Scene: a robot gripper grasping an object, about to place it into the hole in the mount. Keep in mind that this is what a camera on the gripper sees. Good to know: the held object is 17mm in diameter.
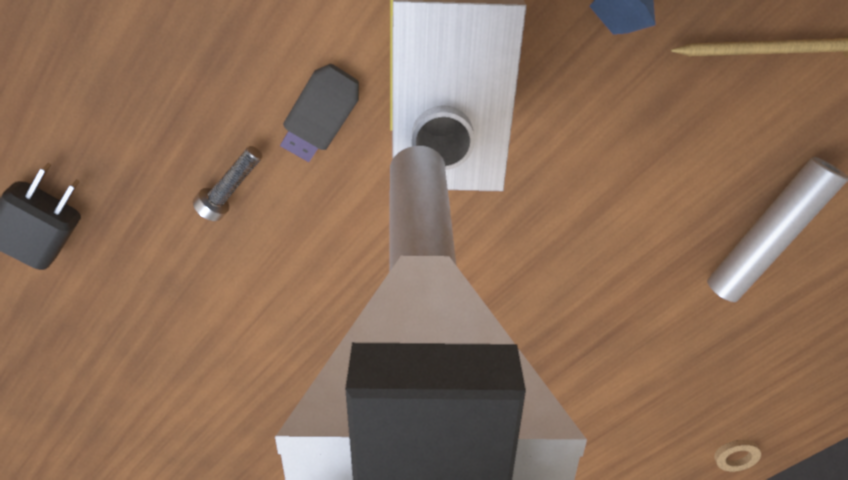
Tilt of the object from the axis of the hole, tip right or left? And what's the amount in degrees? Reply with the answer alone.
Left, 2°

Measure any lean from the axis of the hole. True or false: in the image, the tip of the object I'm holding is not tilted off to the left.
False

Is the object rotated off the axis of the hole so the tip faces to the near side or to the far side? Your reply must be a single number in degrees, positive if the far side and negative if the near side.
-7

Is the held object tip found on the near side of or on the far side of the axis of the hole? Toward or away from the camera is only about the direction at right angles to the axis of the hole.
Far side

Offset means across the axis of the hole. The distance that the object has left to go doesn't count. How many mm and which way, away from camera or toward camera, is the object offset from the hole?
4.1 mm away from the camera.

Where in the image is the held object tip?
[417, 169]

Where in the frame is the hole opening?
[443, 142]

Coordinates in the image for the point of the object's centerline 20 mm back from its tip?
[419, 210]

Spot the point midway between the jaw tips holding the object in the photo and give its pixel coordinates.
[424, 309]

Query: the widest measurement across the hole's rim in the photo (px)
55 px

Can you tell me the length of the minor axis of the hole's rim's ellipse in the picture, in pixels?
50 px

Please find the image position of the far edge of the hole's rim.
[443, 166]

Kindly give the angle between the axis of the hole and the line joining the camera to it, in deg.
26°

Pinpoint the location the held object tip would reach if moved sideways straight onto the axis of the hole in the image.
[444, 156]

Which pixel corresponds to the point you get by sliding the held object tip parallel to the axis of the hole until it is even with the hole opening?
[417, 154]
